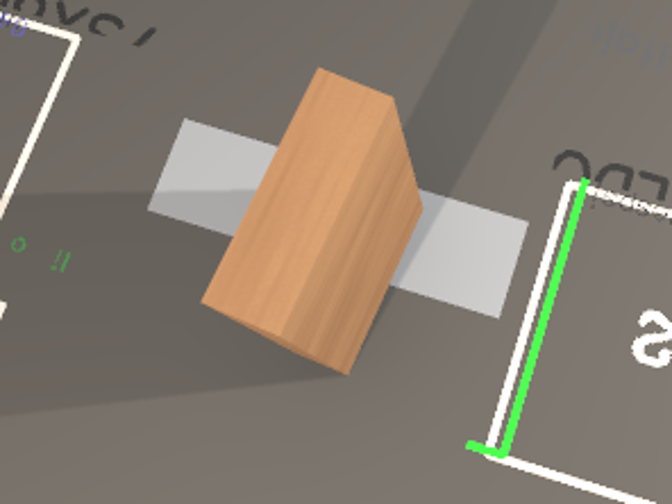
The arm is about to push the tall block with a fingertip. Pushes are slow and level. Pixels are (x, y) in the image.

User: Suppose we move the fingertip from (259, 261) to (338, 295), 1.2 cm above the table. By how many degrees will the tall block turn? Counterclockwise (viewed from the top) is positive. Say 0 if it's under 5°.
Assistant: 25
